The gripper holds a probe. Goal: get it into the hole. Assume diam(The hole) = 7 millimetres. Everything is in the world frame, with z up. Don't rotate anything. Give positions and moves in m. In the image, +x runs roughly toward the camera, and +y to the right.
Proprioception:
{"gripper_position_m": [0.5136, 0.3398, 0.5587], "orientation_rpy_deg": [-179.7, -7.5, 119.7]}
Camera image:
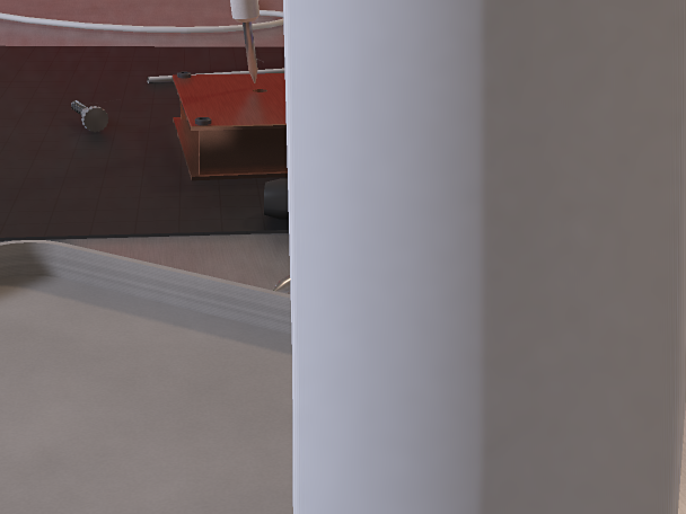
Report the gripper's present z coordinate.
0.5587
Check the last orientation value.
[-179.7, -7.5, 119.7]
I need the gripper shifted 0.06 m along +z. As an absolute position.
[0.5136, 0.3398, 0.6187]
